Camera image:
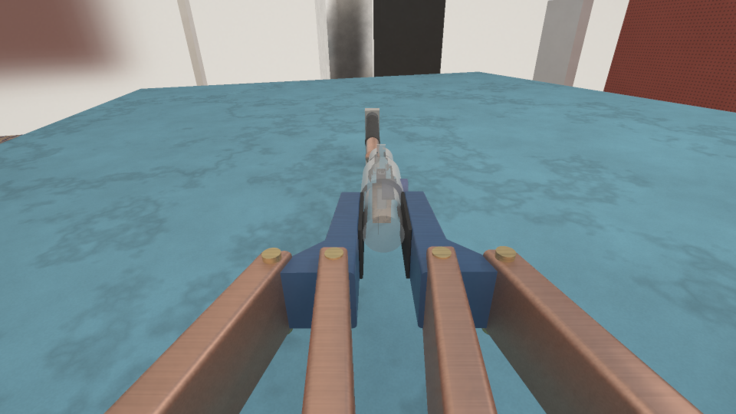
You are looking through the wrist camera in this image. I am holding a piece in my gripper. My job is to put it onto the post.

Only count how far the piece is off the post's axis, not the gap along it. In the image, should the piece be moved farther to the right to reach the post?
No
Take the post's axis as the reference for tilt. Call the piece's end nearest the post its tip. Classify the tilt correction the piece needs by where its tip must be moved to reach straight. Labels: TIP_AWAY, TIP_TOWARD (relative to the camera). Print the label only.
TIP_TOWARD
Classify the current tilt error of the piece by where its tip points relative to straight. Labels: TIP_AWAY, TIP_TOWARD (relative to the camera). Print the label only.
TIP_AWAY
